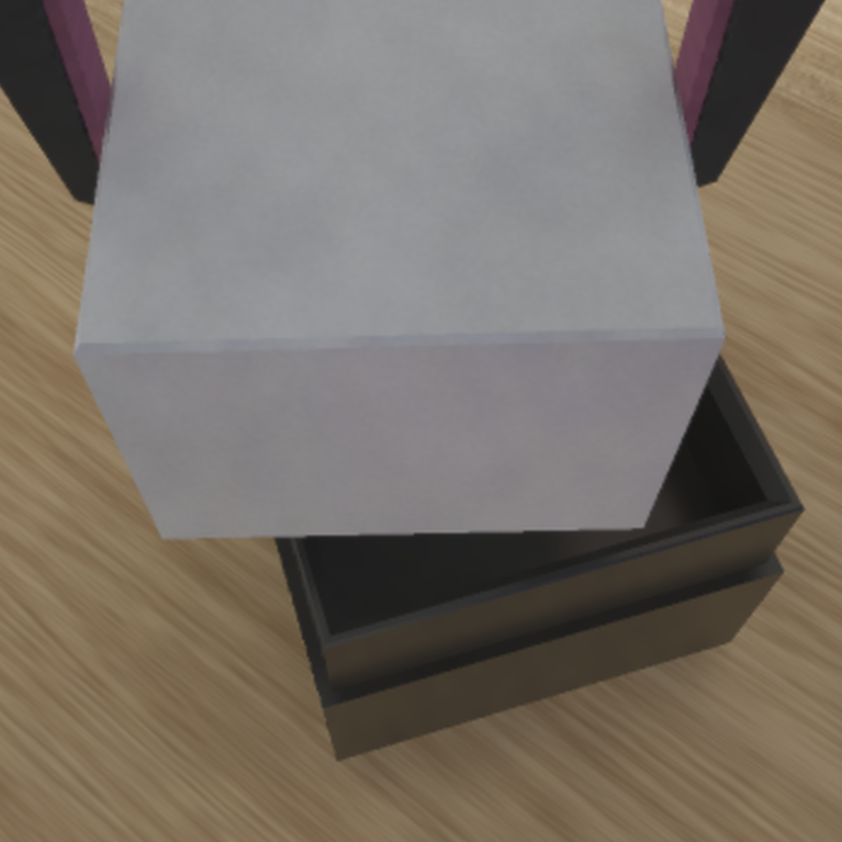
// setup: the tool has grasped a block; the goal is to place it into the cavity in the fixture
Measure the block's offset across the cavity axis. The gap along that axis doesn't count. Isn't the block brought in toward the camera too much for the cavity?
Yes

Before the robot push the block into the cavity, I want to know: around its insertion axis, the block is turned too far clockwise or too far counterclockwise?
Too far clockwise
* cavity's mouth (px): [486, 372]
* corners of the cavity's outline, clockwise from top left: [234, 266], [603, 174], [772, 493], [341, 617]
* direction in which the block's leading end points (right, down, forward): [0.03, 0.45, 0.89]
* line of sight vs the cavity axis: 35°
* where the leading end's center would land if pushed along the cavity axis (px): [397, 377]
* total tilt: 0°
